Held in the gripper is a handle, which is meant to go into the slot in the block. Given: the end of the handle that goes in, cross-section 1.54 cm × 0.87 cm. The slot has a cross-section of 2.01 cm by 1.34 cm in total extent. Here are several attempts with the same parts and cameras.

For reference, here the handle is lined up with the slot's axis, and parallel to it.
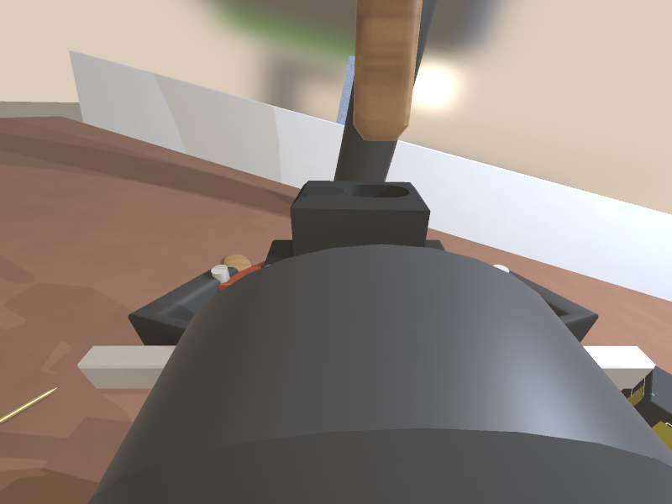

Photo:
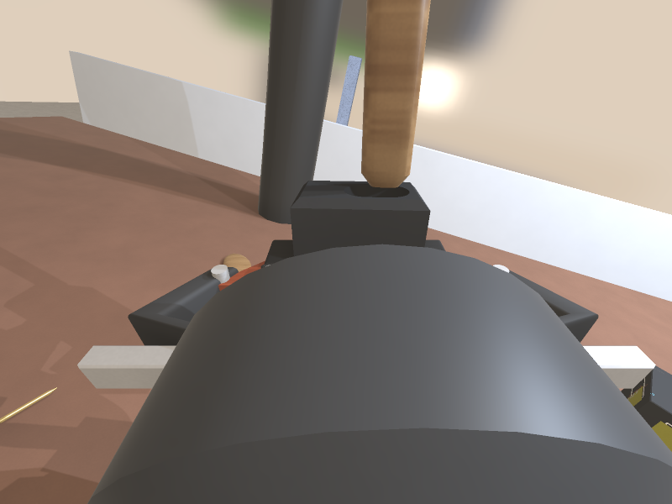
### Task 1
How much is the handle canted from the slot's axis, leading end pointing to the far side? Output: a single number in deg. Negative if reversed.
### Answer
+2

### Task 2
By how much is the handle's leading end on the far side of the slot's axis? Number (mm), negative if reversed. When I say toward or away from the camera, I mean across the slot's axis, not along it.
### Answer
+5.8
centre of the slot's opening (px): (376, 190)

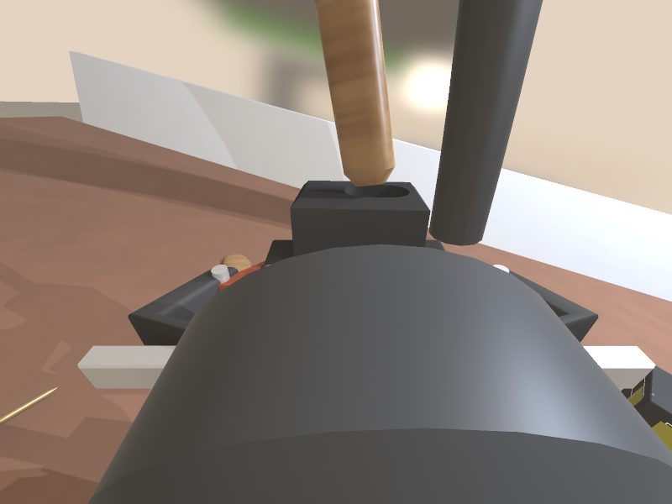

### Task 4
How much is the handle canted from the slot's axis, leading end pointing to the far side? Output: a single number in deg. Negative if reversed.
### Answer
-5

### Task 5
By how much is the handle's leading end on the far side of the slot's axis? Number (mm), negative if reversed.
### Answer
-2.9
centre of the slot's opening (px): (376, 190)

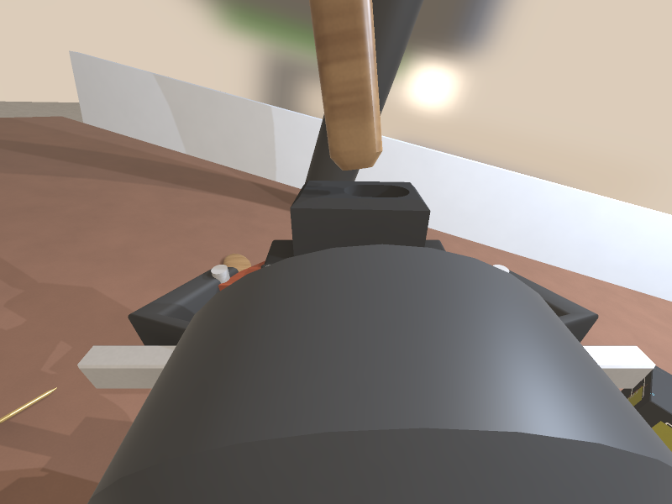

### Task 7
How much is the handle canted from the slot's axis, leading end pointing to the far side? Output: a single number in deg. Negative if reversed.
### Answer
-6

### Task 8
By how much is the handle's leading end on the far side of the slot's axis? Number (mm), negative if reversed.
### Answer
-0.6
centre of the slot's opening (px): (376, 190)

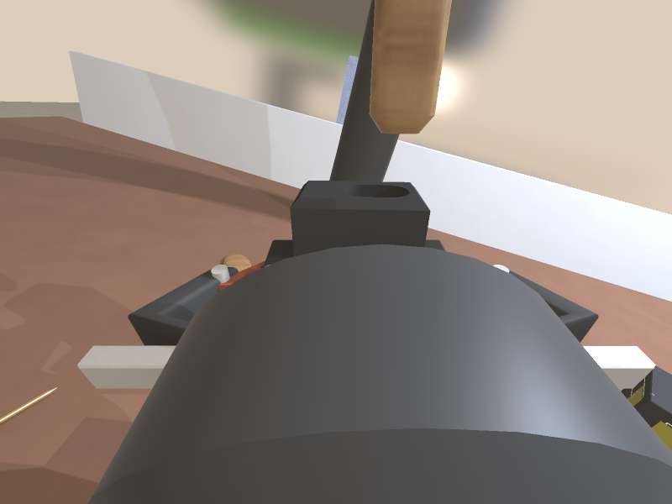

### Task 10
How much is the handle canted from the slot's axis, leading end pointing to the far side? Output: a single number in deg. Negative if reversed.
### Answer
0

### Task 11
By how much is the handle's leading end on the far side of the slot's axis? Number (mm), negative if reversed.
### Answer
-10.3
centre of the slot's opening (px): (376, 190)

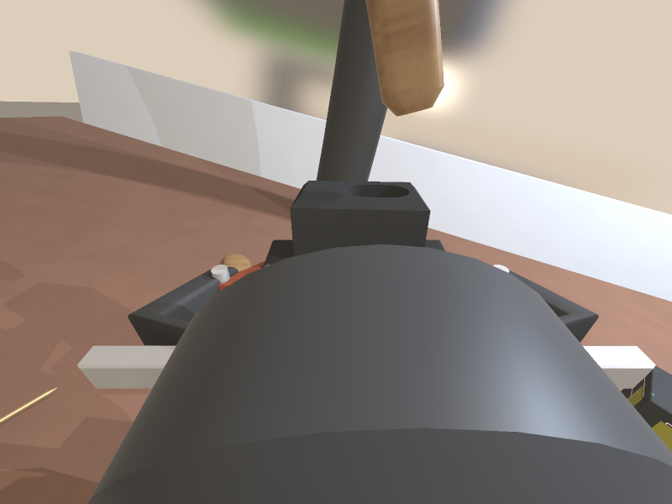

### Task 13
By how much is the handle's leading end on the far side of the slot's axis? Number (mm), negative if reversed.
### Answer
-3.0
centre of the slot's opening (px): (376, 190)

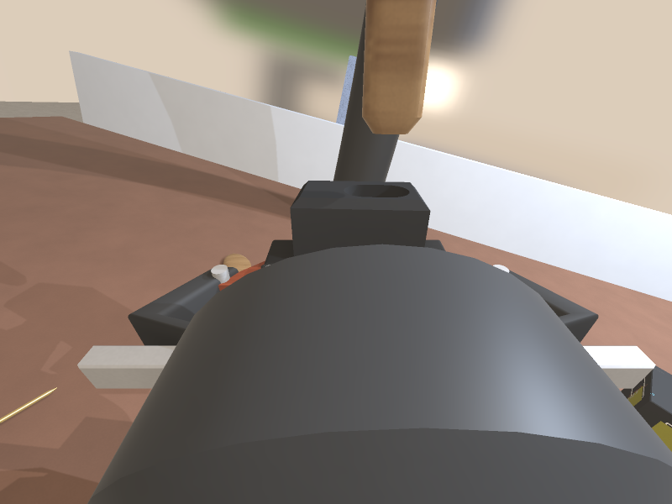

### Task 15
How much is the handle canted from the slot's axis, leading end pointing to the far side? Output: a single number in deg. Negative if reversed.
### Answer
-1

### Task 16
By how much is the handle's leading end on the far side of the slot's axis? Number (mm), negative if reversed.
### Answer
-4.2
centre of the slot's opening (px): (376, 190)
